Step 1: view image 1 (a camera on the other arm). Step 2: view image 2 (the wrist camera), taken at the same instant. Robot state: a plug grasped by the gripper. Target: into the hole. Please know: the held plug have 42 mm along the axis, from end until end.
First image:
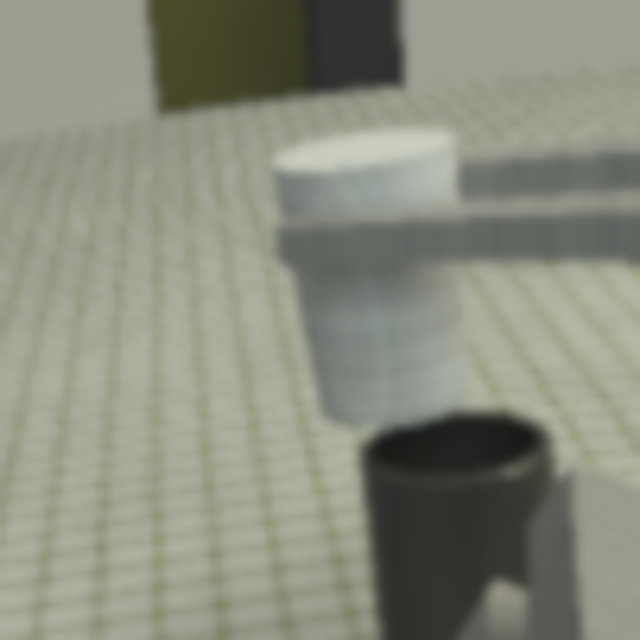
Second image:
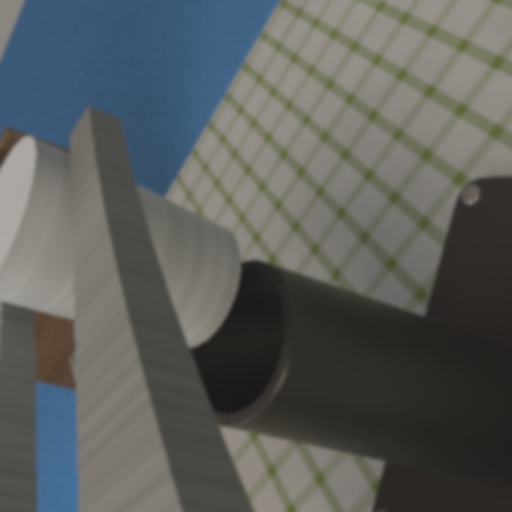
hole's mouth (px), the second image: x=234, y=340
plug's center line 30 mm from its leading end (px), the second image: x=61, y=236
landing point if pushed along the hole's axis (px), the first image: x=398, y=440
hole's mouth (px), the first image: x=455, y=443
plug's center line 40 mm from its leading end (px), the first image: x=363, y=159
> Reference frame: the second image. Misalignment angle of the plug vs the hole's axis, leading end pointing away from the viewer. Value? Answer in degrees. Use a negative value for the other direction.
-1
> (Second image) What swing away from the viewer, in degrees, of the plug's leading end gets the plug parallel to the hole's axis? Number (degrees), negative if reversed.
1
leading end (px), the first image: x=394, y=400
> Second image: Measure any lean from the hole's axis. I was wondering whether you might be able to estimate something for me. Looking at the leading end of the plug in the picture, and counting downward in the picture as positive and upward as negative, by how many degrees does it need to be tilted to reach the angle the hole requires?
-2°
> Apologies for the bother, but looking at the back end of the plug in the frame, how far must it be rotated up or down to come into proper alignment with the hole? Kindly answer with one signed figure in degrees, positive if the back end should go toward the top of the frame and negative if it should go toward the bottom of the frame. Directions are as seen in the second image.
-2°
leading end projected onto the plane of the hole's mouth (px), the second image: x=230, y=294
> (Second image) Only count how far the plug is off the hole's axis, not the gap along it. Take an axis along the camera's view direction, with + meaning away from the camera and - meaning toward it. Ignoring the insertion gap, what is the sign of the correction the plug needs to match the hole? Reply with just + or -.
-
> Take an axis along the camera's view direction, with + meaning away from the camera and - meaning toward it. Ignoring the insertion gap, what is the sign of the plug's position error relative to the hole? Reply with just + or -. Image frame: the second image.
+
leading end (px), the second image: x=200, y=285
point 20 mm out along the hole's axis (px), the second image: x=144, y=315
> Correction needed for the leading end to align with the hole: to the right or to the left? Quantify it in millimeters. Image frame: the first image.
right, 9.2 mm
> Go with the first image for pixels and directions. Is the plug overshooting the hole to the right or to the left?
left
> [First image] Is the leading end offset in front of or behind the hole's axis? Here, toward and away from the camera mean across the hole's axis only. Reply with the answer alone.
behind
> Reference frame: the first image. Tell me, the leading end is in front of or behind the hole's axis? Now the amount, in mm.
behind, 3.4 mm
